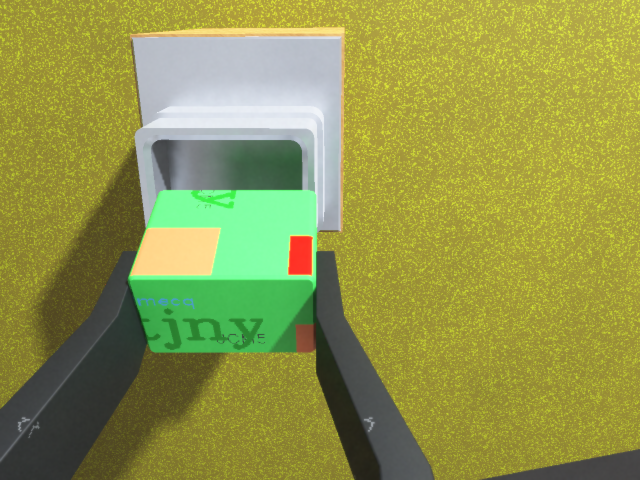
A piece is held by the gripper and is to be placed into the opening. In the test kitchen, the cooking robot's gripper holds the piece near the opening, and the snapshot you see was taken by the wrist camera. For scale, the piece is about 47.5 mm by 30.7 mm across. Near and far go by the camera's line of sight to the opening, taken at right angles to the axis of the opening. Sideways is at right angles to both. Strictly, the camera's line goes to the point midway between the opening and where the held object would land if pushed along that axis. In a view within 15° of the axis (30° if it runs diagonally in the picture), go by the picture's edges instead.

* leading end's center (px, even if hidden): [241, 228]
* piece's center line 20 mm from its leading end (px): [234, 273]
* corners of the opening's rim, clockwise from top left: [147, 140], [301, 141], [303, 238], [158, 237]
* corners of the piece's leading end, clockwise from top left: [160, 191], [313, 191], [314, 262], [176, 262]
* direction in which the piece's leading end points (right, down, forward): [0.00, -0.66, 0.75]
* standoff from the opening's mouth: 17.1 mm
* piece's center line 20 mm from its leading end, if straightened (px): [229, 252]
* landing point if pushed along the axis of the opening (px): [249, 211]
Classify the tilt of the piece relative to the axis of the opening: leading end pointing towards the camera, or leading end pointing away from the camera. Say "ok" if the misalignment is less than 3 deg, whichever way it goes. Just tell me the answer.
towards
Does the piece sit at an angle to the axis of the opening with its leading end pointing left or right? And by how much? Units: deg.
12 deg left
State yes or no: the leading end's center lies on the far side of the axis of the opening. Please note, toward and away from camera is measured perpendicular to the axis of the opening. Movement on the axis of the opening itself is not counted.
yes
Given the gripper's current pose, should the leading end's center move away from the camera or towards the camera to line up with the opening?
towards
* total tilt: 20 deg
